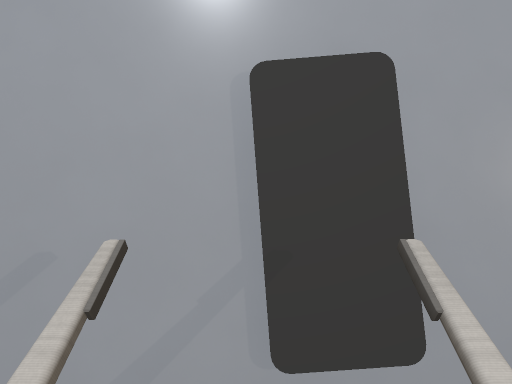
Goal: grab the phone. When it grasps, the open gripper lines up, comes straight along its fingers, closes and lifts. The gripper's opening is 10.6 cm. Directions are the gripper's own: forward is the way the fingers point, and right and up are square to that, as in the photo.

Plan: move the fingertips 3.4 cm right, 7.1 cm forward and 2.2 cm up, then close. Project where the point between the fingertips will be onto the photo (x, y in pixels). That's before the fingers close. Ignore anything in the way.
[325, 117]

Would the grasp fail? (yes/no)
no
